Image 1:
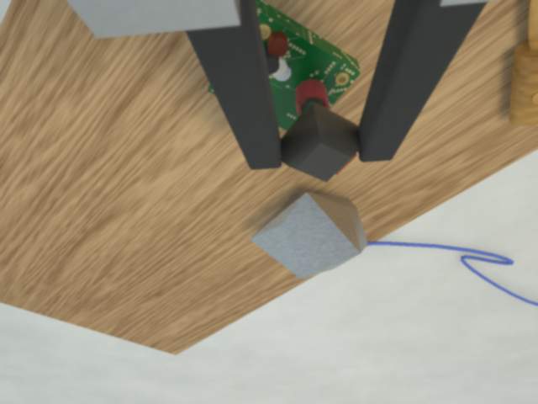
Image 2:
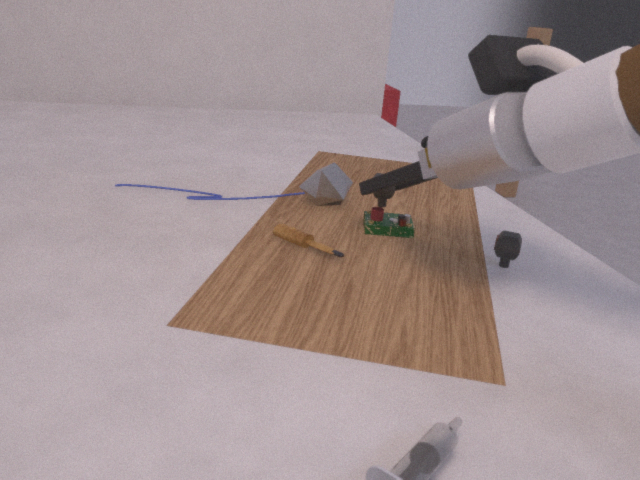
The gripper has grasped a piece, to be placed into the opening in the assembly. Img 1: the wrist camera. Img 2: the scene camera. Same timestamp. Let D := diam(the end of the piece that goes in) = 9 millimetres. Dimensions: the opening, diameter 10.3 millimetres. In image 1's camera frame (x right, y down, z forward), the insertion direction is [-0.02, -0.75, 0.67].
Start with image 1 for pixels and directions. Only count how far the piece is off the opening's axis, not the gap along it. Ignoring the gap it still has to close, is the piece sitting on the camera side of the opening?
Yes
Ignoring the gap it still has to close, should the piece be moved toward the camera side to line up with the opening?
No
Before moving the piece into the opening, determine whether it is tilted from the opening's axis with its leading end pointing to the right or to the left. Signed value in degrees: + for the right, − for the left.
-3
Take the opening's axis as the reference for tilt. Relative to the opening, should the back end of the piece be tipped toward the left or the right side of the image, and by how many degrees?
Toward the left side, 3 degrees
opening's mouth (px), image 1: (313, 109)
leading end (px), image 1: (311, 106)
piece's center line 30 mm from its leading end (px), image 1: (323, 161)
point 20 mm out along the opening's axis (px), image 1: (317, 142)
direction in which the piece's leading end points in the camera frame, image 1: [-0.06, -0.75, 0.65]
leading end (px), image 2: (381, 205)
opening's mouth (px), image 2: (377, 208)
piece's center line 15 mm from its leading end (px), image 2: (382, 191)
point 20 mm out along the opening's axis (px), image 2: (380, 189)
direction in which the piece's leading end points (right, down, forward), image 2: [-0.03, 0.91, 0.41]
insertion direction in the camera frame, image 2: [-0.08, 0.91, 0.40]
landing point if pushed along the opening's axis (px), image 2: (381, 209)
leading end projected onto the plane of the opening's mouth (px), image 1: (310, 100)
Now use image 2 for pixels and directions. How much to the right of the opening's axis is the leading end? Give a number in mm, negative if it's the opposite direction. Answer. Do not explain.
3
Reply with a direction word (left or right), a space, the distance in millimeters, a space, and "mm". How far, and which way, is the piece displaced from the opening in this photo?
right 3 mm
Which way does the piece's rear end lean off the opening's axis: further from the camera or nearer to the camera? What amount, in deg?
nearer, 1°
